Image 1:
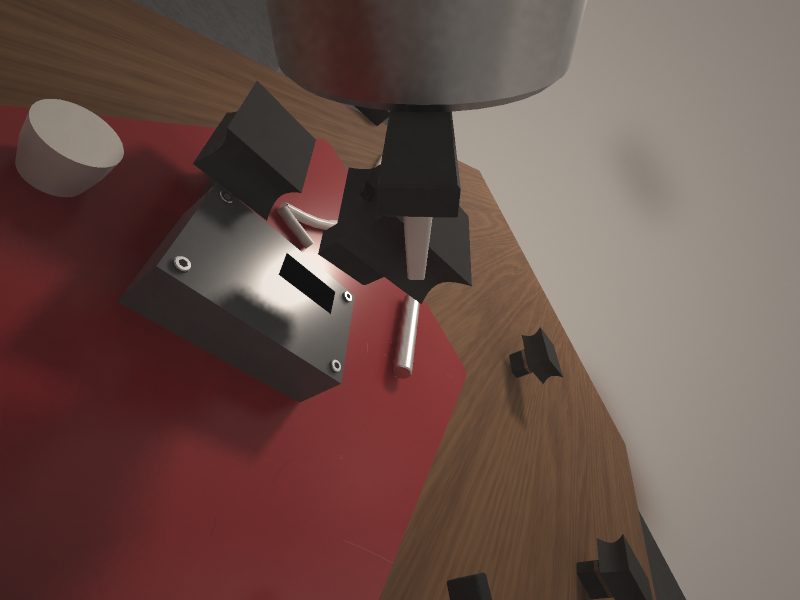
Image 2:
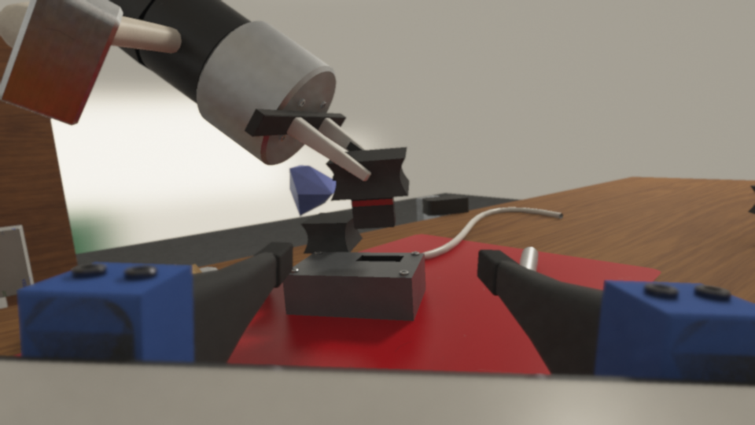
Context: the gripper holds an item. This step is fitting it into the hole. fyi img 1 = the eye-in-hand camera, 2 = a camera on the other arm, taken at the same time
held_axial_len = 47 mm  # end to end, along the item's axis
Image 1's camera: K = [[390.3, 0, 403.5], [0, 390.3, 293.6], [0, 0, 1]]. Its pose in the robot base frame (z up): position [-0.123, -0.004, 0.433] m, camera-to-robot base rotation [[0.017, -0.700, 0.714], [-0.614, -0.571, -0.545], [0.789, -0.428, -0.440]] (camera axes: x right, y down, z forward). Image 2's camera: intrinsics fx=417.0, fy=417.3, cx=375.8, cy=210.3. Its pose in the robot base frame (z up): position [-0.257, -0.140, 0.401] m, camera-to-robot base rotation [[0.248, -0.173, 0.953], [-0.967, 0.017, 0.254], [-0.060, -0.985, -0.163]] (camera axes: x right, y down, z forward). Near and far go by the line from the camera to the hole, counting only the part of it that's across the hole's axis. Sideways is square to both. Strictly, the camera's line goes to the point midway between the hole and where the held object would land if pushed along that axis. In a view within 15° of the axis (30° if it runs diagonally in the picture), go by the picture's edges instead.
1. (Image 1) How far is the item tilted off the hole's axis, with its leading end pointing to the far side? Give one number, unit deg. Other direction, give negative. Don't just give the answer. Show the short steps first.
Leading end at [343, 260]
30 mm back along its center line: [398, 232]
If it were straight, that would be at [399, 224]
The difference has a component of 4.1 px to the near side
At about 0.98 px/mm, that's 4.1 / 0.98 = 4.2 mm
Its rear end leans asin(4.2 / 30) = 8° that way, so its leading end points to the far side
Answer: 8
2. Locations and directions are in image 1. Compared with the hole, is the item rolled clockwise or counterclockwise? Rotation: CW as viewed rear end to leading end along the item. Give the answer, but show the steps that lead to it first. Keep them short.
Across its leading end, its midline runs from [320, 243] to [363, 275]
Matched to the hole, that would run from [321, 240] to [363, 278]
So it's rolled about 8° counterclockwise
Answer: counterclockwise
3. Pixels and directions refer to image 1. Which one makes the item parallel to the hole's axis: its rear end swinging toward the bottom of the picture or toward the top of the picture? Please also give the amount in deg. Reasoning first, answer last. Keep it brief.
Leading end at [343, 260]
30 mm back along its center line: [398, 232]
If it were straight, that would be at [399, 224]
The difference has a component of 6.4 px toward the bottom of the picture
At about 2.65 px/mm, that's 6.4 / 2.65 = 2.4 mm
Its rear end leans asin(2.4 / 30) = 5° that way, so its leading end points toward the top of the picture
Answer: up, 5 deg
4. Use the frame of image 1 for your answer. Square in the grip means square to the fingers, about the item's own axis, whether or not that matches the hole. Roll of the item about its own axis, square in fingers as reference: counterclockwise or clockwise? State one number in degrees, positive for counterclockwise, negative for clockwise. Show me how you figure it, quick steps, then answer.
Across its leading end, its midline runs from [320, 243] to [363, 275]
Square in the fingers, that would run from [321, 240] to [363, 278]
So it's rolled about 8° counterclockwise
Answer: 8
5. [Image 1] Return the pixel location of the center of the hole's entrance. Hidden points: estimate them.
[309, 283]
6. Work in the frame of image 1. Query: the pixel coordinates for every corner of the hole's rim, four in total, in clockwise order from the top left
[286, 252], [335, 291], [330, 314], [278, 274]
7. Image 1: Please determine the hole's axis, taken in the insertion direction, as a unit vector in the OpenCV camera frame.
[-0.79, 0.43, 0.44]
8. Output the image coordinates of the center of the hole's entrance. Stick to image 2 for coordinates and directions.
[380, 258]
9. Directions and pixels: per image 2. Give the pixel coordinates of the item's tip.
[375, 225]
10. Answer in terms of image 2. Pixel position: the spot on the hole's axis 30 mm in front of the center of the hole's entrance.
[377, 214]
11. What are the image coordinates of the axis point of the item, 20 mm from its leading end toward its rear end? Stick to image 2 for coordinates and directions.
[372, 196]
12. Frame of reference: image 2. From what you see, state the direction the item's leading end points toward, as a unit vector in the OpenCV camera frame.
[0.09, 0.94, 0.32]
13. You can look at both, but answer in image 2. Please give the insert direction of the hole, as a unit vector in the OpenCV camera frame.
[0.06, 0.98, 0.16]
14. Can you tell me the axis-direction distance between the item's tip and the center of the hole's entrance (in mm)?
23.0 mm
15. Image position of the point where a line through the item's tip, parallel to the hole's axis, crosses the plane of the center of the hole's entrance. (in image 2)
[377, 259]
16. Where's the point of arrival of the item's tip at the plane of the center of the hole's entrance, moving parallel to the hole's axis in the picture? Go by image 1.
[306, 284]
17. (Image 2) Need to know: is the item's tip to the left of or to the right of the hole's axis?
left
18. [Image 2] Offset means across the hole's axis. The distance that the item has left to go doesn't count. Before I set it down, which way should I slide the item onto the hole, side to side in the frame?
Right
